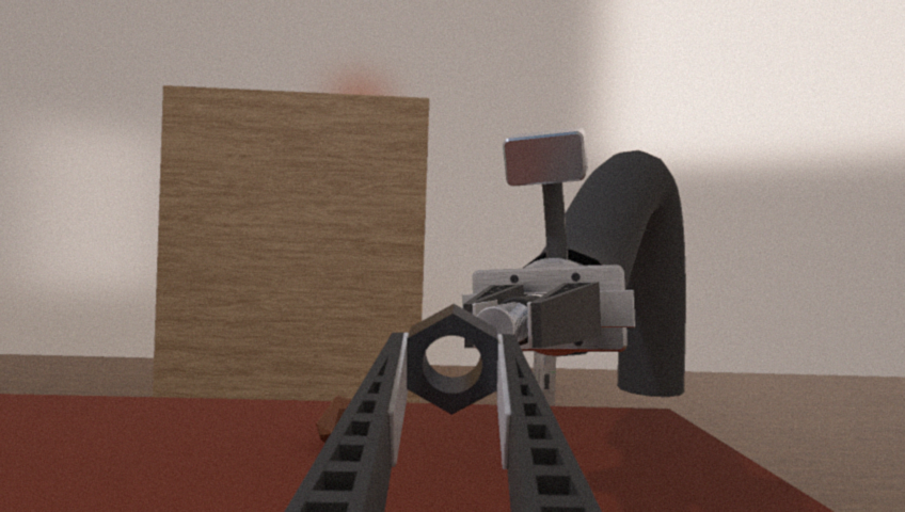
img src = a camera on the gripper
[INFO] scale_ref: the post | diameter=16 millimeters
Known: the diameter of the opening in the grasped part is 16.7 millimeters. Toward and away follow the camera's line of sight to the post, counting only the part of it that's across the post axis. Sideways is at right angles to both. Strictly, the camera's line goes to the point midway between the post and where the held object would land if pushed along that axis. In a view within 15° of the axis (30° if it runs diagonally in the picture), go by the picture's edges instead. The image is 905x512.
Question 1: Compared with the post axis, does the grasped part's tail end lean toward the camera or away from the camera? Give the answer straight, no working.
Toward

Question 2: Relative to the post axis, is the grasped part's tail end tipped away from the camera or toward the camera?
Toward

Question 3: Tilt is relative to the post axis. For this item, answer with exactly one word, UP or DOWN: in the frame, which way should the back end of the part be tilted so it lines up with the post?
UP

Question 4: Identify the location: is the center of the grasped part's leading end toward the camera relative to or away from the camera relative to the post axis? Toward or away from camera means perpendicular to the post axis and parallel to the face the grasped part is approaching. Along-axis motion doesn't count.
Away

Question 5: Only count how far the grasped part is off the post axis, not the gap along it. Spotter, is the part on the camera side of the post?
No

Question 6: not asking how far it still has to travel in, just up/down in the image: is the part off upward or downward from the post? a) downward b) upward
a

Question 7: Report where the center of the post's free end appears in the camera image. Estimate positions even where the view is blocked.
(493, 328)

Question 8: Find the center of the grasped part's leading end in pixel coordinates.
(453, 350)

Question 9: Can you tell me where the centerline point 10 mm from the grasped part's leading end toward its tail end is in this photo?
(452, 360)

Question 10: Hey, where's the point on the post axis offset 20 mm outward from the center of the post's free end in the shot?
(476, 334)

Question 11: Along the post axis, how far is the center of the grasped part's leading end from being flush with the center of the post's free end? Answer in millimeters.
30.2 mm

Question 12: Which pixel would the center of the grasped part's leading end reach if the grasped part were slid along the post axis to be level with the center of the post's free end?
(481, 340)

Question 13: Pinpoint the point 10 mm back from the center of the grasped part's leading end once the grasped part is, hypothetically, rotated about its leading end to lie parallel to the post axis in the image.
(441, 354)

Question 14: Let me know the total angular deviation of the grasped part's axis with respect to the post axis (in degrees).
20.7°
